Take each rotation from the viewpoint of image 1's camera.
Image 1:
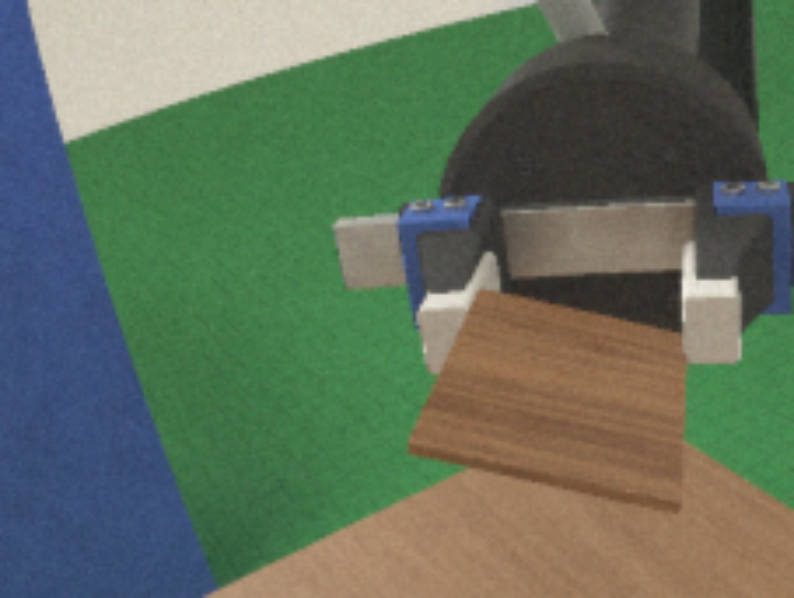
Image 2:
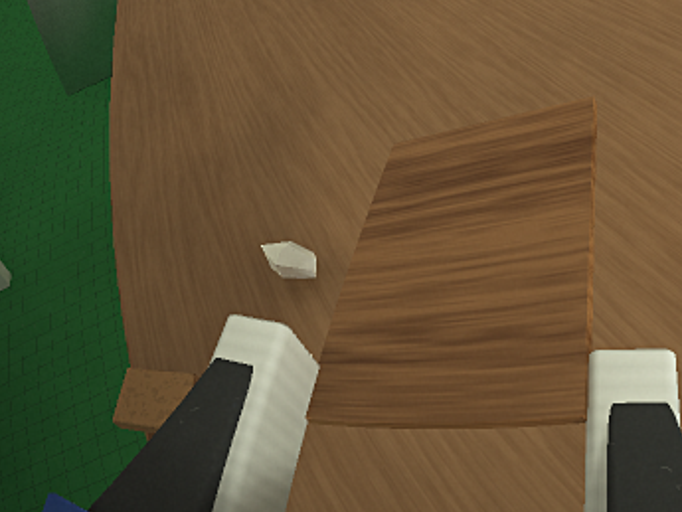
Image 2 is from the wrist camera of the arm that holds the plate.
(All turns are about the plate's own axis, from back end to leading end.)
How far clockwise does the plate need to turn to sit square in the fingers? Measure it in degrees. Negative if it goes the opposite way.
-17

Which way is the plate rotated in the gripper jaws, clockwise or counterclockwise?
clockwise
